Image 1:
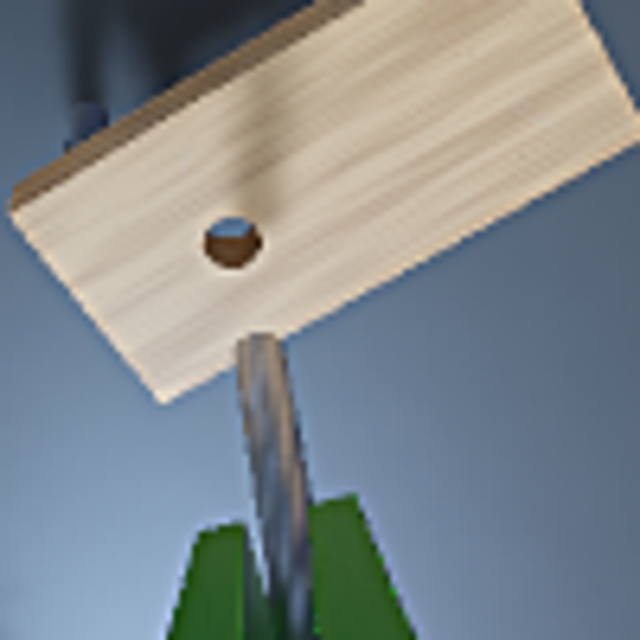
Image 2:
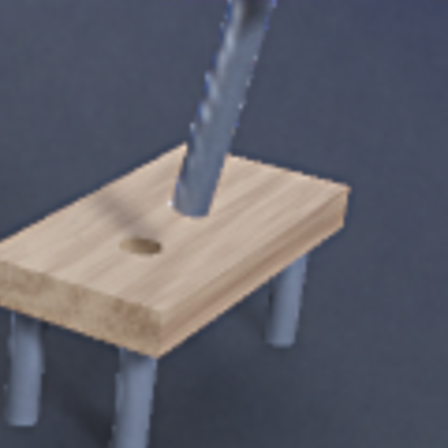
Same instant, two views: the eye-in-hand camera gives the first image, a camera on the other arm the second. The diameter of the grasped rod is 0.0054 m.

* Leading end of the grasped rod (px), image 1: (258, 351)
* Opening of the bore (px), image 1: (232, 243)
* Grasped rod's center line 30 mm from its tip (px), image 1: (297, 581)
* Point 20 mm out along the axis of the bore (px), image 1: (243, 347)
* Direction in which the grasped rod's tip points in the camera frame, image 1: [-0.09, -0.71, 0.70]
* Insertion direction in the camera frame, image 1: [-0.04, -0.57, 0.82]
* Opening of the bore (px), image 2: (141, 246)
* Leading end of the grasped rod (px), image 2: (190, 207)
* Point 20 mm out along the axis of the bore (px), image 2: (156, 111)
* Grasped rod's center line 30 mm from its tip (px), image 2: (250, 5)
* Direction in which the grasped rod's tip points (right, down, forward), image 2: [-0.17, 0.80, 0.58]
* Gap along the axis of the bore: 0.9 cm
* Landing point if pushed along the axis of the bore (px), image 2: (182, 266)
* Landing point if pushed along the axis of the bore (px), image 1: (253, 306)
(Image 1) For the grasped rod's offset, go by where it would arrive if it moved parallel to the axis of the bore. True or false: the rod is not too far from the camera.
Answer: False
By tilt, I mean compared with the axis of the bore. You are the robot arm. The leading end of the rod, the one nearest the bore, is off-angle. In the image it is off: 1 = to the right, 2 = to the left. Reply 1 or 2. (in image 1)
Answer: 2
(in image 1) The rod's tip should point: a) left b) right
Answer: b
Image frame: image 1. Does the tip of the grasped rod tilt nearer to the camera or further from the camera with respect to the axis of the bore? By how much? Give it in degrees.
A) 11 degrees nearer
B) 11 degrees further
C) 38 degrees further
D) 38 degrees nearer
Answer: A
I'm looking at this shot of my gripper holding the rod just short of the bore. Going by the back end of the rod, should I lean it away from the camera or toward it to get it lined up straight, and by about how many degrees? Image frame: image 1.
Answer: Toward the camera, 11°
